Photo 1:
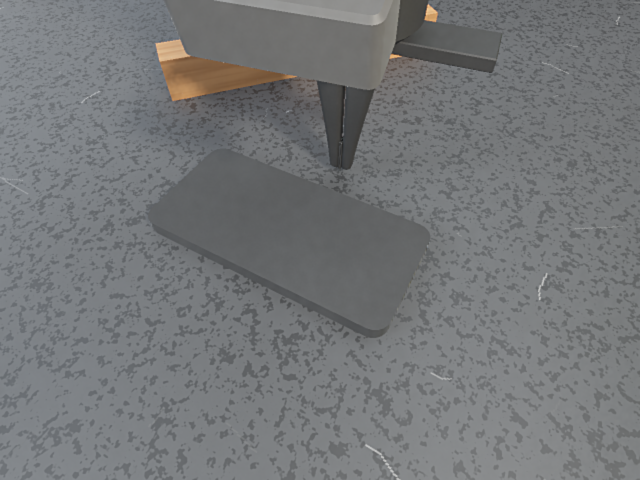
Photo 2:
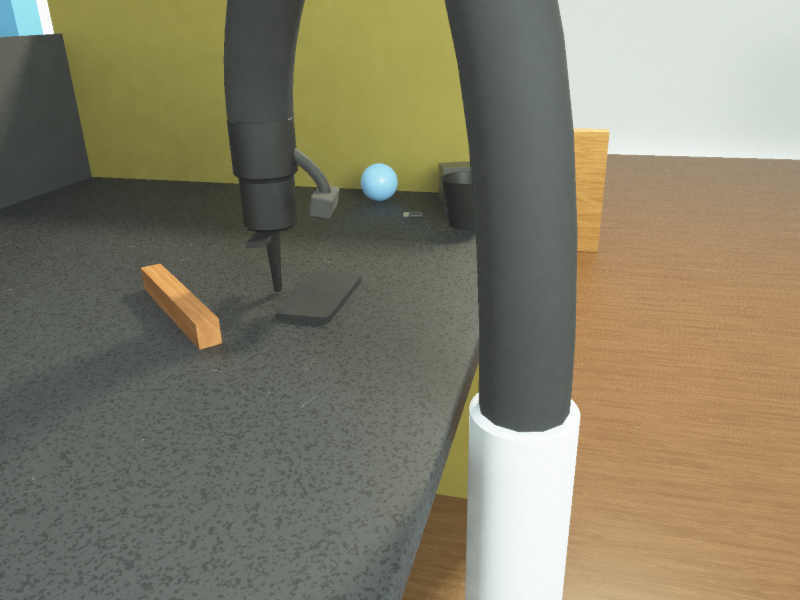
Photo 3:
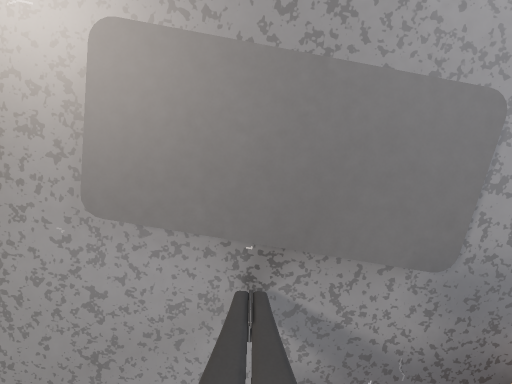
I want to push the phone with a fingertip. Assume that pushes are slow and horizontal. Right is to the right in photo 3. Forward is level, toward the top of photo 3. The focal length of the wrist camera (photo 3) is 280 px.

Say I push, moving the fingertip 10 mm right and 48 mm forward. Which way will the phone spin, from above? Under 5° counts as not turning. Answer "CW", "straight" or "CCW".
straight

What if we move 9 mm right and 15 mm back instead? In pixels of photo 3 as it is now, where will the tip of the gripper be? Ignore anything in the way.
[272, 330]
